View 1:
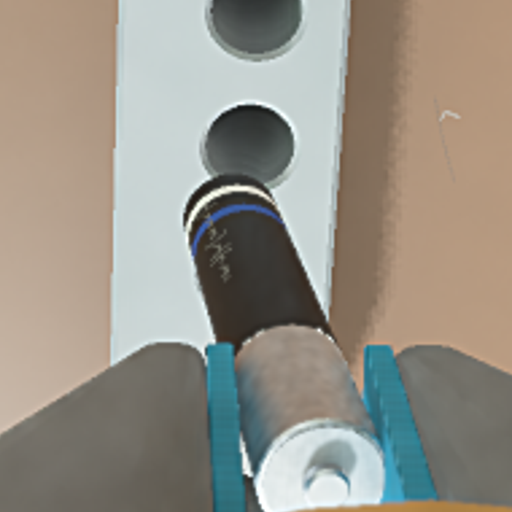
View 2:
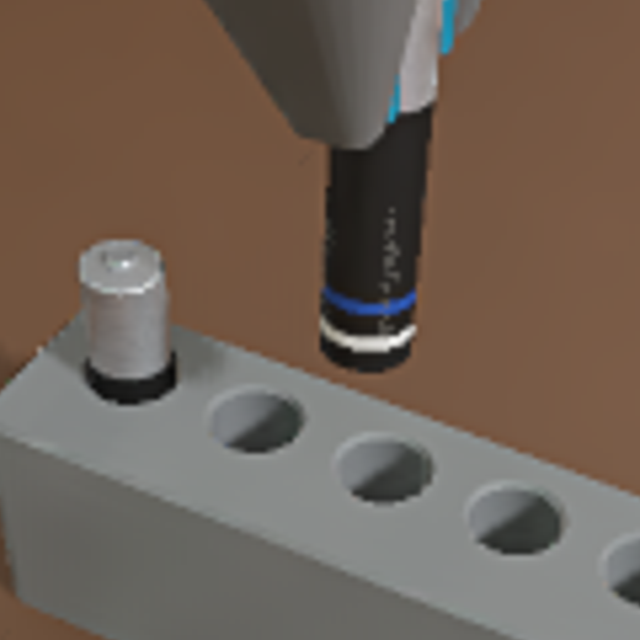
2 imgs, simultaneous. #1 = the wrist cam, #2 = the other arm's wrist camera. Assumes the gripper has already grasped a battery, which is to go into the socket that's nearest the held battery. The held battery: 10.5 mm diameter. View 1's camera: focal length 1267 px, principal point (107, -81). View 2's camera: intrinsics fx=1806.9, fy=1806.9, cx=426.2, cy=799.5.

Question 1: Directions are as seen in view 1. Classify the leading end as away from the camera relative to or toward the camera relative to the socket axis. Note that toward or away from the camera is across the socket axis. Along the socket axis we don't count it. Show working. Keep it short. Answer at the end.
View 1: leading end at (229, 215), socket at (250, 147)
View 2: leading end at (364, 349), socket at (382, 466)
Let g be the gap along the axis, d the offset away from view 1's camera, and s the offset to the right in view 1
s ≈ -3.3 mm
In view 1 it looks 7.1 mm out along the axis: 0.42 g + 0.91 d + 0.02 s = 7.1
In view 2 it looks 13.0 mm out along the axis: 0.73 g - 0.2 d + 0.65 s = 13.0
Solving: g = 20.3 mm, d = -1.5 mm
Answer: toward
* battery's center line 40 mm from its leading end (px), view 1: (312, 447)
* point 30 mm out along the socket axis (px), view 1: (267, 271)
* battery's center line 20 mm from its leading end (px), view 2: (376, 185)
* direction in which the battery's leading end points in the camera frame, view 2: [-0.09, 0.68, 0.73]
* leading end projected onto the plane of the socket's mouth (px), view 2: (361, 480)
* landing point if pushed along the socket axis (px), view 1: (222, 138)
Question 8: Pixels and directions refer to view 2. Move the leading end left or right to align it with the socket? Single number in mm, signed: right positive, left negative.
2.5
